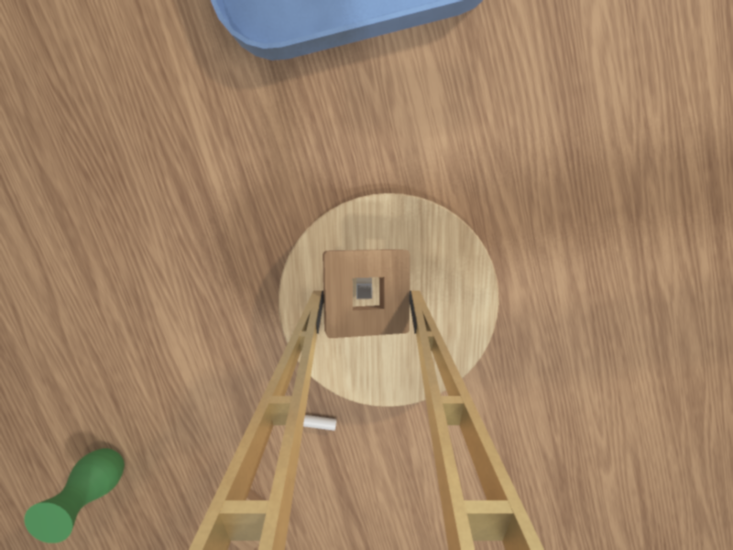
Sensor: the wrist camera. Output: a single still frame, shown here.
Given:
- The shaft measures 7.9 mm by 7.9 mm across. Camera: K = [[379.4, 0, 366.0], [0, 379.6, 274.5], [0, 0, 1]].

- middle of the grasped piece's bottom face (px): (364, 290)
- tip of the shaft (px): (364, 291)
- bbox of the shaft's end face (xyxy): [357, 284, 371, 298]
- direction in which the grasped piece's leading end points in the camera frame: [-0.21, -0.10, 0.97]
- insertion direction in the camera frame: [0.00, -0.19, 0.98]
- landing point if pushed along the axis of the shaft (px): (364, 283)
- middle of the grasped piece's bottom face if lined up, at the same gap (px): (364, 299)
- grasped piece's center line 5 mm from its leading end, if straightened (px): (364, 293)

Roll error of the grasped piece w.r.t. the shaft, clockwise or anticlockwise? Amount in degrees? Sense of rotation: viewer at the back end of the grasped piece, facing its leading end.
clockwise, 1 degree

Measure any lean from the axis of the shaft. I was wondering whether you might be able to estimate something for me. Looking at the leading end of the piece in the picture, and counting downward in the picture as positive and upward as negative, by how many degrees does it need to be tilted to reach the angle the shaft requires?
-5°

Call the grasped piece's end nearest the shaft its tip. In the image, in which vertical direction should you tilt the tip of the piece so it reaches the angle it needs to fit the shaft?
Up

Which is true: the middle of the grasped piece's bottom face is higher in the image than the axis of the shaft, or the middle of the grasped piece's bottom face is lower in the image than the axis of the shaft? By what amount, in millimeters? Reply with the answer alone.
higher, 4 mm

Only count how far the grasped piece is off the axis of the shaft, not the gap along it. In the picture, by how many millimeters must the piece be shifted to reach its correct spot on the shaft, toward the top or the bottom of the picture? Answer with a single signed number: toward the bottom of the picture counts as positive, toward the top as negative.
+4 mm

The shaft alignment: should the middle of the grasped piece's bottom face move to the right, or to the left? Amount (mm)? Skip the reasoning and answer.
0 mm
